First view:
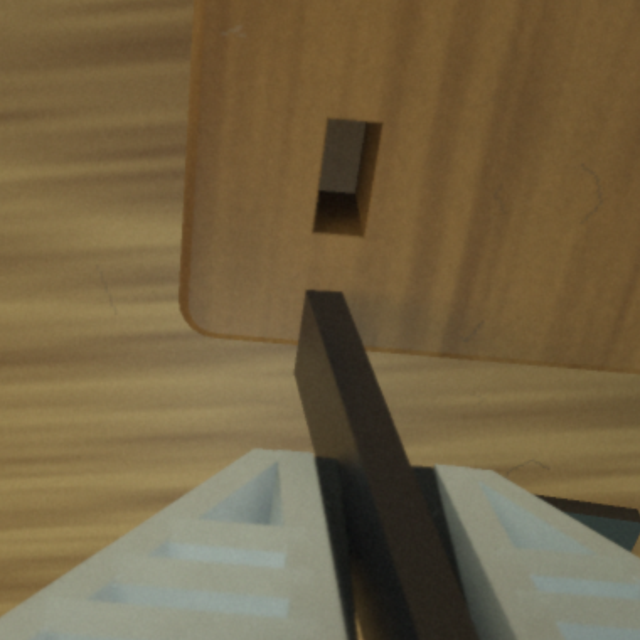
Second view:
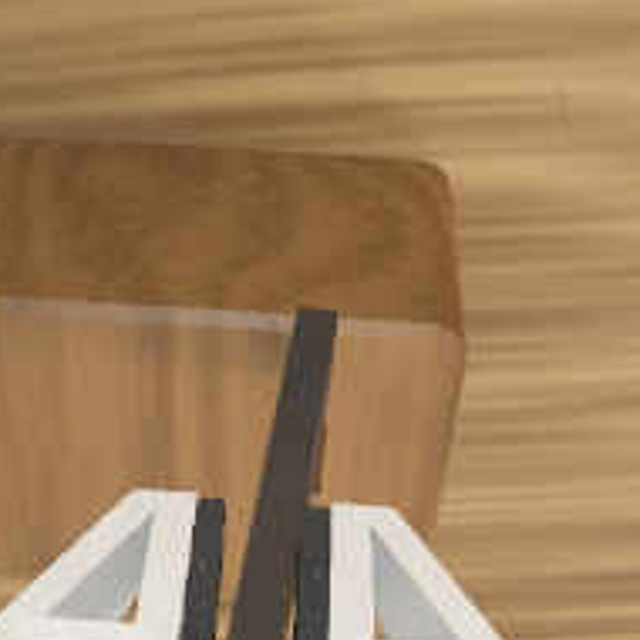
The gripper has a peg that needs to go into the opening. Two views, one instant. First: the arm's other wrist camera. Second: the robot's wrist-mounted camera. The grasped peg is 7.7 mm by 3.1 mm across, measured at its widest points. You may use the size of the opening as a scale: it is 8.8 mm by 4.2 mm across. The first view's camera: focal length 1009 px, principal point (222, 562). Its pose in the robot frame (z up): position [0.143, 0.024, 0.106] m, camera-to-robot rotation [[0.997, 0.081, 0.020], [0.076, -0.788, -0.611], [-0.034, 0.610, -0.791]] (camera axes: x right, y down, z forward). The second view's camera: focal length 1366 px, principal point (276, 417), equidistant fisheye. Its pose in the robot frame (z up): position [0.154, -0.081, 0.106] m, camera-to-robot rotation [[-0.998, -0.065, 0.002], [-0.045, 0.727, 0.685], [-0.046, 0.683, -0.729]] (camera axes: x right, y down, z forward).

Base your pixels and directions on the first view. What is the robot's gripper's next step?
Swing the peg's back end 5° left, pivoting on its tip. Move the peg 4.1 mm right and 12.2 mm to the near side. Then slide it straight in.
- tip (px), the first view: (317, 332)
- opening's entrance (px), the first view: (346, 180)
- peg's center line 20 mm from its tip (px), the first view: (356, 454)
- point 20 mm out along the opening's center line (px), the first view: (367, 278)
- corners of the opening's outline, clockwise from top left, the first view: (328, 118), (383, 123), (364, 237), (313, 232)
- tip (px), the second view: (314, 345)
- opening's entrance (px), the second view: (297, 459)
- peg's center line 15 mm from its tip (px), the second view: (288, 484)
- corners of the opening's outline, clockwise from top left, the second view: (274, 420), (325, 423), (318, 497), (269, 494)
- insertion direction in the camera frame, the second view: [0.05, -0.68, 0.73]
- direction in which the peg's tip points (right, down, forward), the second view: [0.14, -0.68, 0.72]
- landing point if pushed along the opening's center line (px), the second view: (314, 343)
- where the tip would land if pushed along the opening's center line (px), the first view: (316, 330)
